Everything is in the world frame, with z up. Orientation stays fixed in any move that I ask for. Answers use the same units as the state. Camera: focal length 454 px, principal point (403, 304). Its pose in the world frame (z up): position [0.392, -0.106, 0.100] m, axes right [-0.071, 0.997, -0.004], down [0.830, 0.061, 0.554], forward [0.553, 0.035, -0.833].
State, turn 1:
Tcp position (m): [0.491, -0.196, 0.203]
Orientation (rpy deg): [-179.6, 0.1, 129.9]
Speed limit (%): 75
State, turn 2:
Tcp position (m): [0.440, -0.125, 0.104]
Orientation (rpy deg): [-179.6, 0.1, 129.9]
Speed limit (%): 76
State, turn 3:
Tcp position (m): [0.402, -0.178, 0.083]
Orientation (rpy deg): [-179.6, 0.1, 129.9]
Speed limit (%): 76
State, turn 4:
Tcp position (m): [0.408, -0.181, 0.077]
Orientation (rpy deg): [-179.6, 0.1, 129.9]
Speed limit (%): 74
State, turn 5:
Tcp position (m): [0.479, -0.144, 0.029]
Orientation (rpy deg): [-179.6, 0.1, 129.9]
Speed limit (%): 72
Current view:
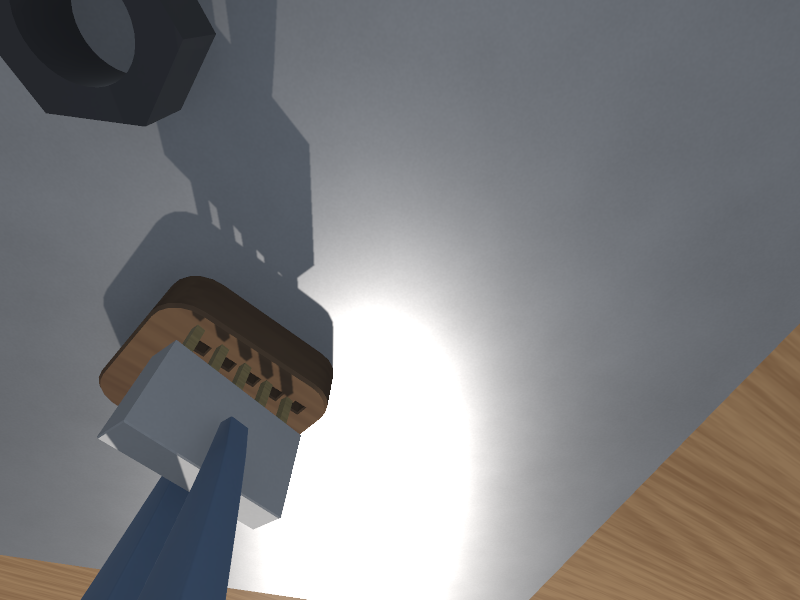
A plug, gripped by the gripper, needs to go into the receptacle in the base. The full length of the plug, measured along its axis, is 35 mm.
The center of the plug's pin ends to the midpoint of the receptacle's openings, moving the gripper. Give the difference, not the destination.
[0.006, 0.000, -0.002]
